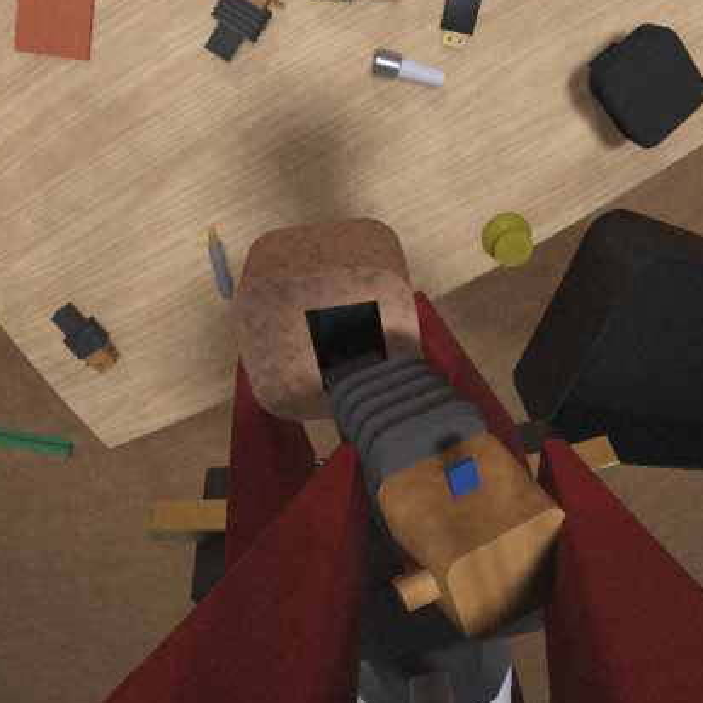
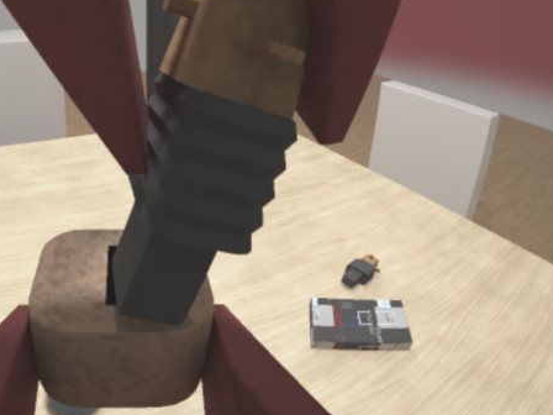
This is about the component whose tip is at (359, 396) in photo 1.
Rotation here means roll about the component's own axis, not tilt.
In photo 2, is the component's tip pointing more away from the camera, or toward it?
away

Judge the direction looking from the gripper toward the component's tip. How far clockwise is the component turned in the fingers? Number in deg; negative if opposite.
-11
